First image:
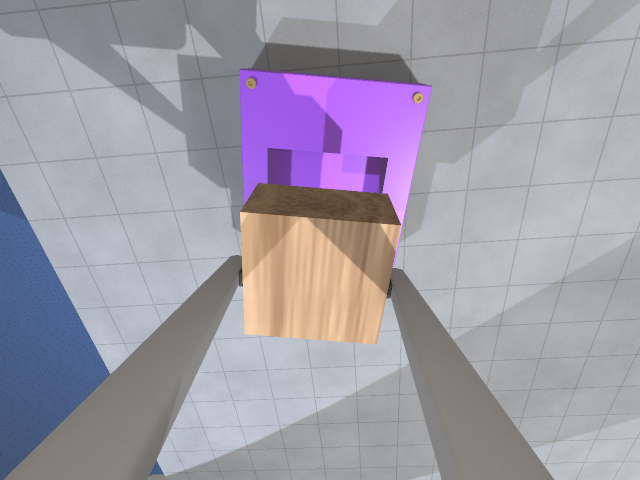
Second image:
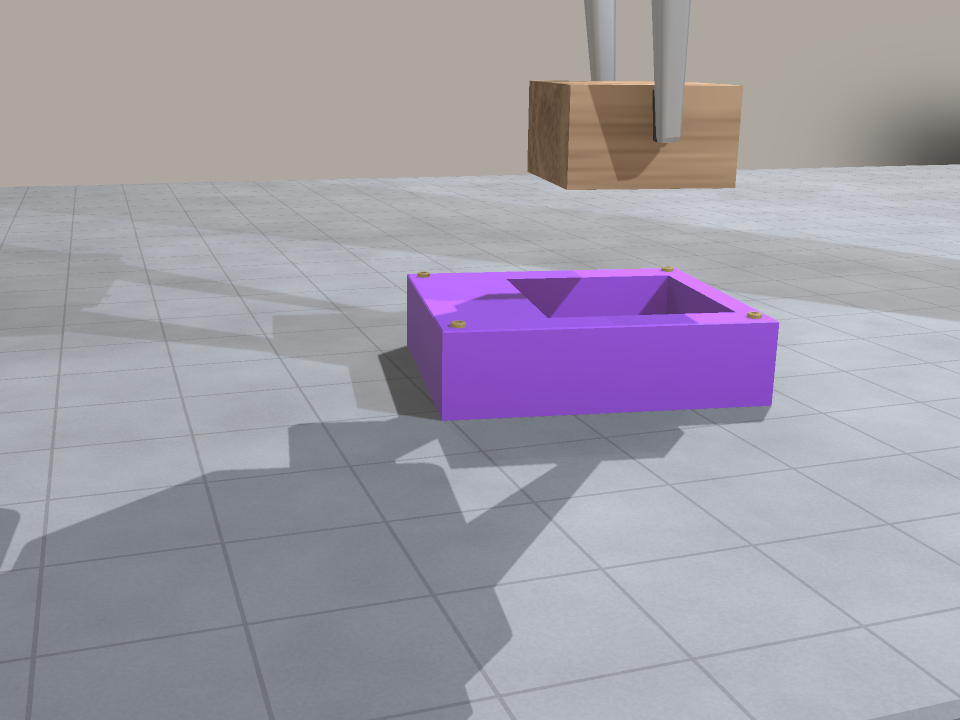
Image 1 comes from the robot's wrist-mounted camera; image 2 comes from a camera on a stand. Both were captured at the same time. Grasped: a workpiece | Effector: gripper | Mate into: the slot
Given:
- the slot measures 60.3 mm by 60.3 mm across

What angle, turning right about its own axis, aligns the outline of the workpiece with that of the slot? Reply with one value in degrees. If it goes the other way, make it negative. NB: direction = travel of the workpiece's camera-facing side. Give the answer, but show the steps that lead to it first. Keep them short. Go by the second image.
Across its leading end, its midline runs from [545, 180] to [702, 178]
Matched to the slot, that would run from [545, 180] to [702, 178]
So it's rolled about 0°
Answer: 0
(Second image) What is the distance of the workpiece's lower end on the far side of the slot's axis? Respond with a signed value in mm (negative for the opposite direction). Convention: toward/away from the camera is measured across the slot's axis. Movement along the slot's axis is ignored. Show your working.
The second image: leading end at [625, 179], slot at [613, 294]
The first image: leading end at [318, 245], slot at [323, 208]
Let g be the gap along the axis, d the offset away from the second image's camera, and s the offset to the right in the second image
s ≈ 1.8 mm
In the second image it looks 37.1 mm out along the axis: 0.98 g + 0.2 d = 37.1
In the first image it looks -1.3 mm across the axis (right is positive): 0.94 d - 0.34 s = -1.3
Solving: g = 38.0 mm, d = -0.7 mm
Answer: -0.7
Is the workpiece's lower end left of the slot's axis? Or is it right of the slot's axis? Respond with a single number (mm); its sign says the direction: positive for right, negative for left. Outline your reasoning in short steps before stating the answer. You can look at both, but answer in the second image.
Leading end at [625, 179], slot at [613, 294]
Gap along the axis ≈ 38.1 mm
Pushed straight in, it lands at [619, 295]
Its miss has a component of 5.5 px right
Scale that way ≈ 3.03 px/mm
Offset = 5.5 / 3.03 = 1.8 mm
Answer: 1.8
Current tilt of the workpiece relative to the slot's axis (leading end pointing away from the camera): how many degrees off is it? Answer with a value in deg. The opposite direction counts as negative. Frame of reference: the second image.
0
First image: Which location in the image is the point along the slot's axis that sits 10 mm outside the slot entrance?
[322, 216]
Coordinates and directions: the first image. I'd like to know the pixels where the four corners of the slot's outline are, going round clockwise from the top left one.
[267, 147], [388, 157], [370, 261], [267, 252]
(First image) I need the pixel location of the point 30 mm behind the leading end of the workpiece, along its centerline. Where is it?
[315, 284]
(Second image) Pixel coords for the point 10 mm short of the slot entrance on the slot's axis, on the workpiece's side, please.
[615, 264]
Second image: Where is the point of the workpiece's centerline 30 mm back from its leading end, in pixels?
[629, 83]
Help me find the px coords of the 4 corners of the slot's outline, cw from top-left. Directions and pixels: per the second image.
[506, 279], [668, 275], [736, 312], [547, 317]
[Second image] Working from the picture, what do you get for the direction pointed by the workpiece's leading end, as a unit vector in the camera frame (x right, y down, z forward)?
[-0.01, 0.96, 0.28]
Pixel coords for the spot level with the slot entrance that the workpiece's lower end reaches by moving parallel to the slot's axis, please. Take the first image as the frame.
[320, 211]
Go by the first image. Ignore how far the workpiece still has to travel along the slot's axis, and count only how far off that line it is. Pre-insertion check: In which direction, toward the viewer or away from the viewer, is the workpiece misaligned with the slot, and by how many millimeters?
Away from the viewer, 1.5 mm
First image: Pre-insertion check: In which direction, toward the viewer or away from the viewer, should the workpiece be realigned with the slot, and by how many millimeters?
Toward the viewer, 1.5 mm
